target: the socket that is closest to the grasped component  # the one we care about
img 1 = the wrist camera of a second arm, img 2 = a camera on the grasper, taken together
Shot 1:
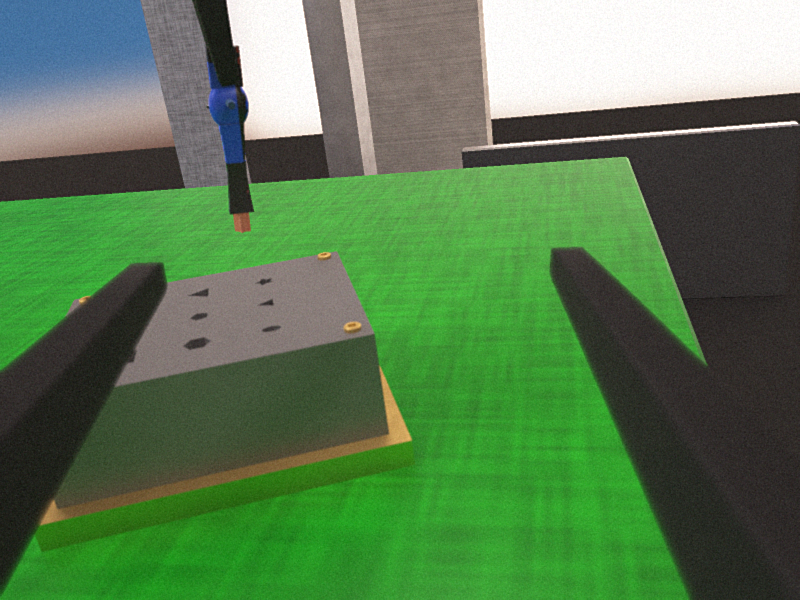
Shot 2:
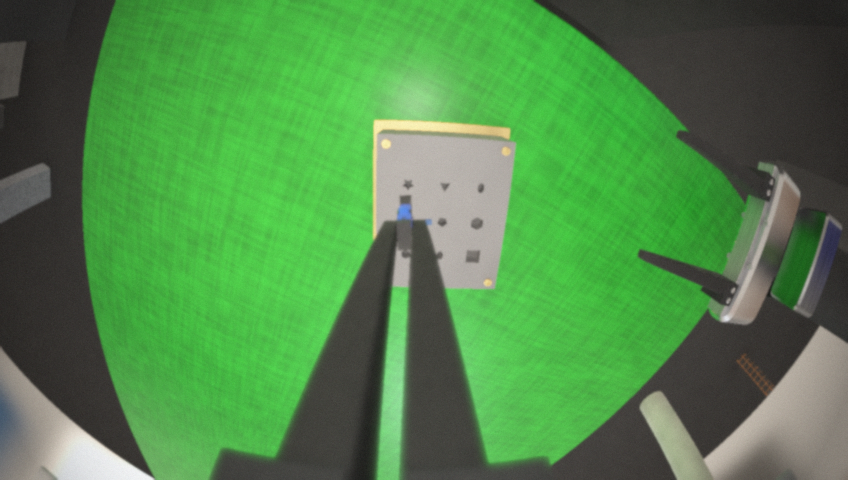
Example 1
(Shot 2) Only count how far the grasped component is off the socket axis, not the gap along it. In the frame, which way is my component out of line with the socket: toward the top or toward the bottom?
bottom
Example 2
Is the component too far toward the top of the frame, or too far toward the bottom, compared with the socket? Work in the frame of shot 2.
Too far toward the bottom
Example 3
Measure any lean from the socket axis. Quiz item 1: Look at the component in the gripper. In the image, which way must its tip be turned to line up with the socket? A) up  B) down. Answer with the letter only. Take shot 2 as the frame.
A
